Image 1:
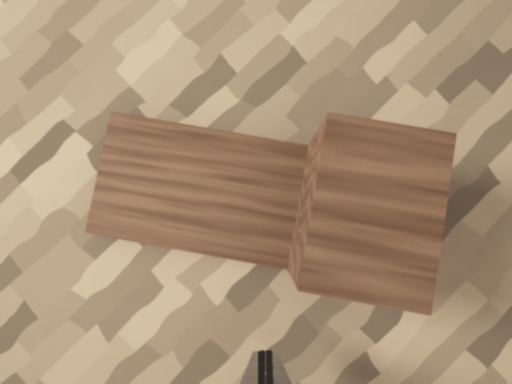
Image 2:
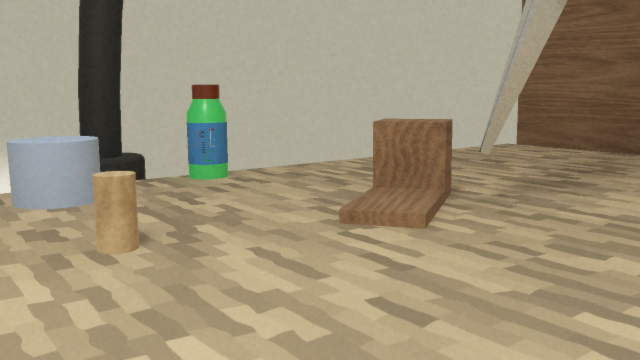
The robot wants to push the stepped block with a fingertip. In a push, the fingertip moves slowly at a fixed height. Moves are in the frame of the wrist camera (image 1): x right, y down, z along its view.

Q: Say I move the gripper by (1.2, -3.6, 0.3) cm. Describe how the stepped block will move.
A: It slides along with almost no turn.
